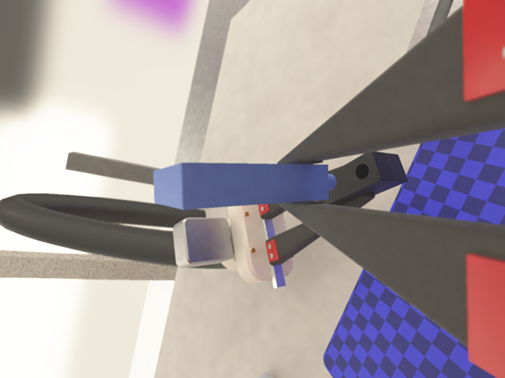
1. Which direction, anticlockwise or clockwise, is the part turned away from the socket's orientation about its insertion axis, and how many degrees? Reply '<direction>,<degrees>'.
clockwise,21.5
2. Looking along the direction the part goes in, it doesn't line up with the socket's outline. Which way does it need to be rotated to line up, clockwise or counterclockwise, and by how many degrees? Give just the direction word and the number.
counterclockwise 21.5
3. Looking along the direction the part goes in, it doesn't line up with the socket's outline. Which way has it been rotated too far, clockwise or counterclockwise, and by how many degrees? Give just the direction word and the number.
clockwise 21.5
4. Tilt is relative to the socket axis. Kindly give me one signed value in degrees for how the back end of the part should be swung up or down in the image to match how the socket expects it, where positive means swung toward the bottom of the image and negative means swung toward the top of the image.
-2.6°
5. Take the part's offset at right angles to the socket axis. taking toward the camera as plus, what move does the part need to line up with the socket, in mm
+2.6 mm
